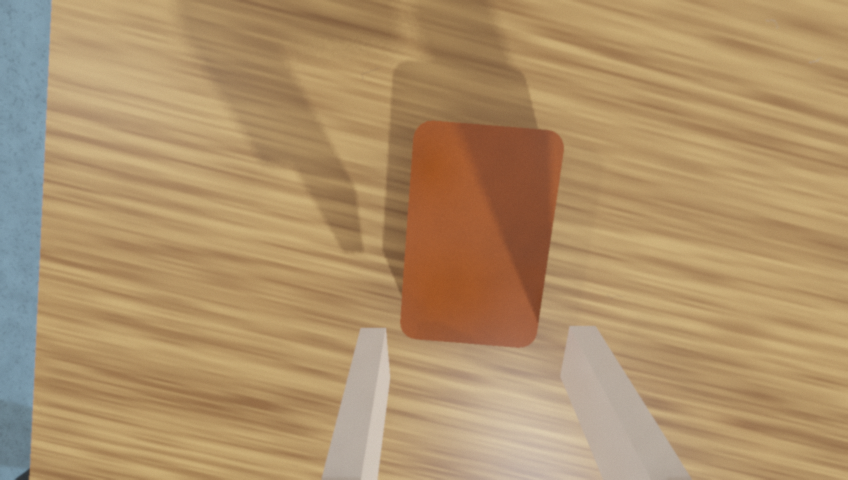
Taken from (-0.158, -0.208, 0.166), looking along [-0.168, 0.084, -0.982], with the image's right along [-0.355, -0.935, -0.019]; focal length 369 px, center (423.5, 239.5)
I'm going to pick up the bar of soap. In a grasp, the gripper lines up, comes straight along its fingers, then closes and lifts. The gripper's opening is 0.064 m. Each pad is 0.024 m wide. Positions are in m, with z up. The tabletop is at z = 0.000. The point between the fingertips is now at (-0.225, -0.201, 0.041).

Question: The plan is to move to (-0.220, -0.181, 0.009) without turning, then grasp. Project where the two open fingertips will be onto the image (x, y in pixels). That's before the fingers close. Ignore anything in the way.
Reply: (352, 320) and (494, 319)

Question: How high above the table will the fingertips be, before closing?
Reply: 0.009 m

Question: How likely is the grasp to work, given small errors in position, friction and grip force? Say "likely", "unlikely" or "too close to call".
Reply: unlikely

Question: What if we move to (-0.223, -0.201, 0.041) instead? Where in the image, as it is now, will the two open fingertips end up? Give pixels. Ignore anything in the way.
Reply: (386, 347) and (562, 345)

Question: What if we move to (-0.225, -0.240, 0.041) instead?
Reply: (490, 316) and (671, 314)
